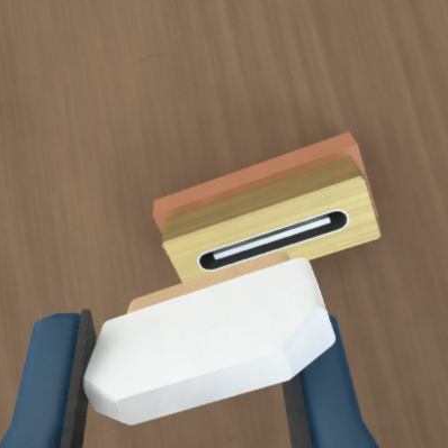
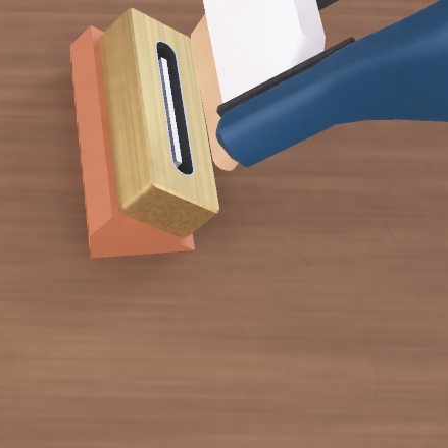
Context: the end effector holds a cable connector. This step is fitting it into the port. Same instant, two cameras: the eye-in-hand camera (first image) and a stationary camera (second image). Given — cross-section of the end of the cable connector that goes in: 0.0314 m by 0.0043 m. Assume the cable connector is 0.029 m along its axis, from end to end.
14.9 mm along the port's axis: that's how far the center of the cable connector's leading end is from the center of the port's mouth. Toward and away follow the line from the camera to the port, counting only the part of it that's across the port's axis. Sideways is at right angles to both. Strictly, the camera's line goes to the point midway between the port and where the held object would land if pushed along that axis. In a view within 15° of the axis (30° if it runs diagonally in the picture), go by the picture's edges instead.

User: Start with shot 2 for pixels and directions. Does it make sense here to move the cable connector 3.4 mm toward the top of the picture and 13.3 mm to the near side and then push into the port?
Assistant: No. That move goes the wrong way. Swing the cable connector's tail end 10 degrees toward the bottom of the picture and 8 degrees to the far side, pivoting on its leading end. Move the cable connector 3.4 mm toward the top of the picture and 13.3 mm to the far side. Then slide it straight in.
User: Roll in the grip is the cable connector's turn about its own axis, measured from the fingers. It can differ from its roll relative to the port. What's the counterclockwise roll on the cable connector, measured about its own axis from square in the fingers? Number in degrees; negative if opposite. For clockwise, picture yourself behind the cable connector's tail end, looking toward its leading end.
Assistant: 21
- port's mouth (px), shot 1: [271, 241]
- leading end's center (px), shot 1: [208, 284]
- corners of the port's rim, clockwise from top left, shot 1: [197, 255], [342, 208], [348, 226], [205, 272]
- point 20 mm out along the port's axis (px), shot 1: [287, 307]
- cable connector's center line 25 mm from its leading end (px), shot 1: [203, 370]
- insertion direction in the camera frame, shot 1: [0.01, -0.48, 0.88]
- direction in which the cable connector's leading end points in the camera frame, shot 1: [0.08, -0.30, 0.95]
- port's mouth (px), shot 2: [174, 106]
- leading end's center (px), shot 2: [211, 99]
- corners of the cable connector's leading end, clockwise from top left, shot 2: [188, 31], [209, 37], [235, 172], [213, 166]
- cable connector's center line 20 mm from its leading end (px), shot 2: [270, 21]
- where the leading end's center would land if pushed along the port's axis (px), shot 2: [156, 147]
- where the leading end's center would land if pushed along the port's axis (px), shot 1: [205, 238]
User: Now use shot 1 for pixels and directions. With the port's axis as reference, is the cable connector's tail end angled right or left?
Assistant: left
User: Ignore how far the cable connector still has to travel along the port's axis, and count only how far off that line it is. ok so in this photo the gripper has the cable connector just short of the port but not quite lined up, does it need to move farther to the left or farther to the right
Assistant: farther to the right
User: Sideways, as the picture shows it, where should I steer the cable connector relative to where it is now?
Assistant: Further right
